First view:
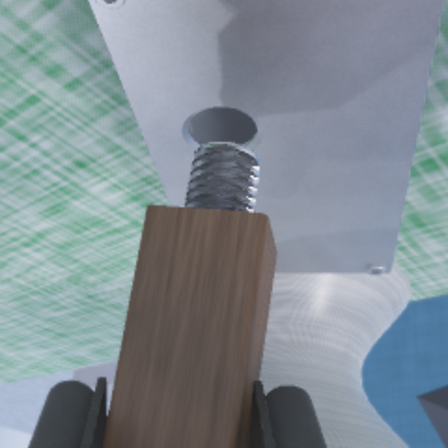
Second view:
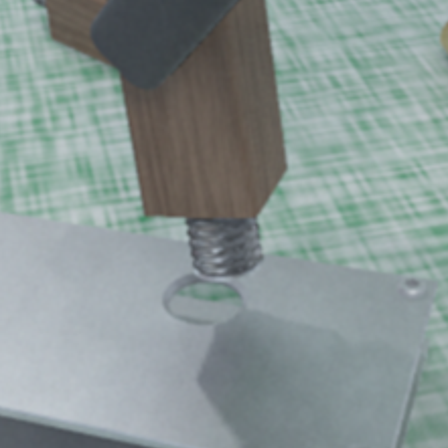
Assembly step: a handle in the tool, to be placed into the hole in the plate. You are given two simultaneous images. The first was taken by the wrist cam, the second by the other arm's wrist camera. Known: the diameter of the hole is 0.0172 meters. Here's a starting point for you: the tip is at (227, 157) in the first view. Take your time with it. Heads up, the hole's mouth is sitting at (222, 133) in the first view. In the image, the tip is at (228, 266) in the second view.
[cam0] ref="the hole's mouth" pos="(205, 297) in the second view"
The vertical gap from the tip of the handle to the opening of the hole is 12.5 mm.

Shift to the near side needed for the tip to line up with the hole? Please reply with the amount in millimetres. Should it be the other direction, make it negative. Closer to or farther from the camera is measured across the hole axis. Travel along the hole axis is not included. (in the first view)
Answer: -7
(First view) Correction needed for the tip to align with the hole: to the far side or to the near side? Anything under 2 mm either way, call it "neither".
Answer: Far side
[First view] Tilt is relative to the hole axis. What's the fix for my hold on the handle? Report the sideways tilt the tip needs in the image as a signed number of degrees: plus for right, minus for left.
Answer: -5°
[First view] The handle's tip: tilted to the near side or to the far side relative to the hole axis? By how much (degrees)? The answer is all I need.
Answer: Near side, 10°
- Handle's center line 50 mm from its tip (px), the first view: (191, 378)
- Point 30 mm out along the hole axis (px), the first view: (214, 238)
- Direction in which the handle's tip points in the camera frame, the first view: [0.17, -0.92, 0.35]
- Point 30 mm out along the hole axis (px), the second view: (200, 188)
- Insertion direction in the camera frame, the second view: [0.05, 0.73, 0.68]
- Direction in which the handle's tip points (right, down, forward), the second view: [0.16, 0.82, 0.55]
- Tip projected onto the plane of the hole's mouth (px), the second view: (229, 310)
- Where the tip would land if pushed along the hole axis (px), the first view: (230, 114)
